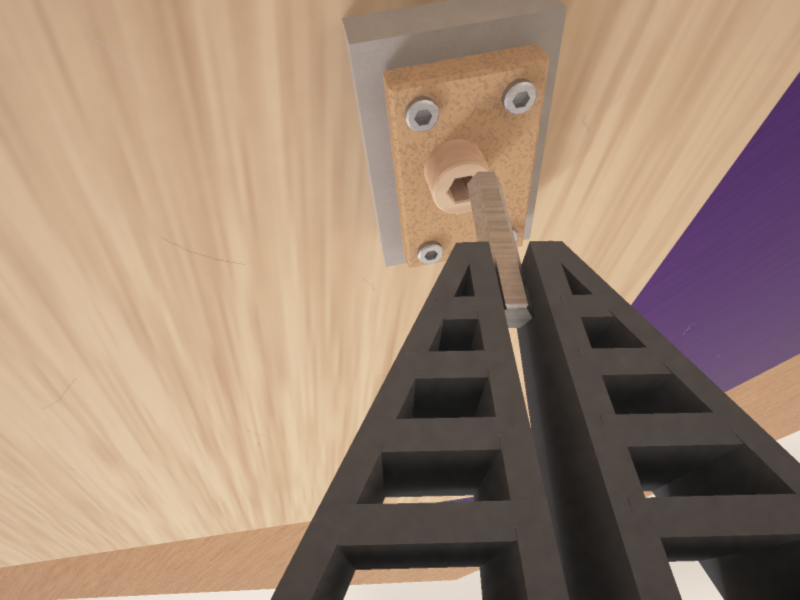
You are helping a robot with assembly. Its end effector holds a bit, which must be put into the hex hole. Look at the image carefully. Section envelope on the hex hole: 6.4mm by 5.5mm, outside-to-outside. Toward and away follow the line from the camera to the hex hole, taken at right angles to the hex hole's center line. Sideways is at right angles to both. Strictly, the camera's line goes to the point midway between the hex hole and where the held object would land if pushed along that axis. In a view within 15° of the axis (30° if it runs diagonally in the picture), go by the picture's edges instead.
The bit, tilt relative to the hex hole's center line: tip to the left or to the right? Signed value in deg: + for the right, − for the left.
9
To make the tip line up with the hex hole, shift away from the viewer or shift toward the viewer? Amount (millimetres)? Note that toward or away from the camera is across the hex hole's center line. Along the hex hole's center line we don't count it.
Away, 4 mm
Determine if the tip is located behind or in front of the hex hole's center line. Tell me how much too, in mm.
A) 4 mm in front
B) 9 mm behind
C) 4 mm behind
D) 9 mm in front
A
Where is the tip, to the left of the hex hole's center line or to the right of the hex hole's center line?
Right
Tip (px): (483, 182)
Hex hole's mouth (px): (463, 189)
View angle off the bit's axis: 38 degrees
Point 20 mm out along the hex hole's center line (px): (495, 261)
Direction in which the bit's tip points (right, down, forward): [-0.02, -0.77, 0.64]
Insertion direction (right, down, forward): [-0.18, -0.75, 0.64]
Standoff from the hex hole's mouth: 5 mm
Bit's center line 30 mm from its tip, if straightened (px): (547, 310)
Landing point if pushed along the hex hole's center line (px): (475, 165)
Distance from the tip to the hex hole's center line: 5 mm
